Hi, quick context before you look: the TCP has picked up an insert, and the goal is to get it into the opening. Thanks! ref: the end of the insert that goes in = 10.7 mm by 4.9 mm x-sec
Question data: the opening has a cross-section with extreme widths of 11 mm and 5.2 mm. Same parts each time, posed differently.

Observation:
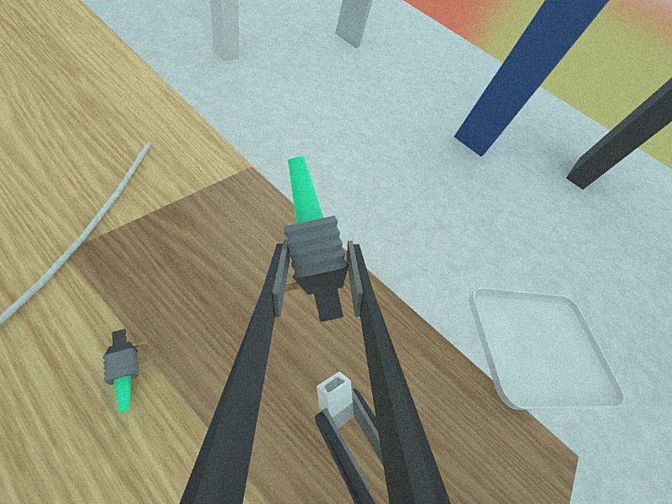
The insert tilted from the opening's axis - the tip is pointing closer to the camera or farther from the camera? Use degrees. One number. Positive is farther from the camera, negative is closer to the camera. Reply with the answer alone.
-12

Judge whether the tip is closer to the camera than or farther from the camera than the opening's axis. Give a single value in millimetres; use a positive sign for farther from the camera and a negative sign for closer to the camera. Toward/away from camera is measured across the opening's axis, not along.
-3.4
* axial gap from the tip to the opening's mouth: 39.5 mm

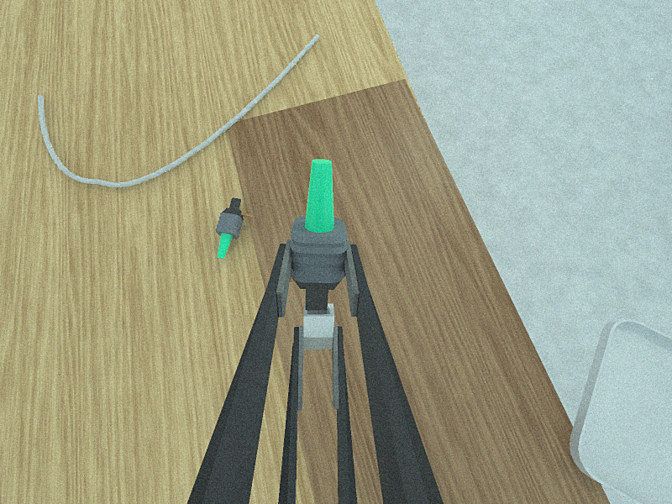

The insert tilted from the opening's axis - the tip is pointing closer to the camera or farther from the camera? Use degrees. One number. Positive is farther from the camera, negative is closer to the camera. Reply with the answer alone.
0

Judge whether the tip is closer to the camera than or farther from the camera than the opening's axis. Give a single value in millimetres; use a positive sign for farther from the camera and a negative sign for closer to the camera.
0.5
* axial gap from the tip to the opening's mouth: 1.2 mm

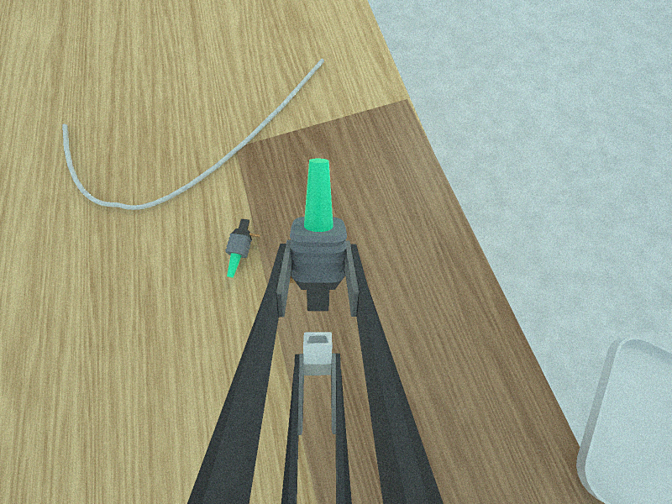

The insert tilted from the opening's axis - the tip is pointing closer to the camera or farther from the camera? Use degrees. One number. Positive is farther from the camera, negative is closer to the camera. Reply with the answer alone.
0

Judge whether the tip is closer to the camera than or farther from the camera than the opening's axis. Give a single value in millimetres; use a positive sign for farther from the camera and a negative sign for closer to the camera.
0.0
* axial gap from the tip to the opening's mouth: 21.1 mm
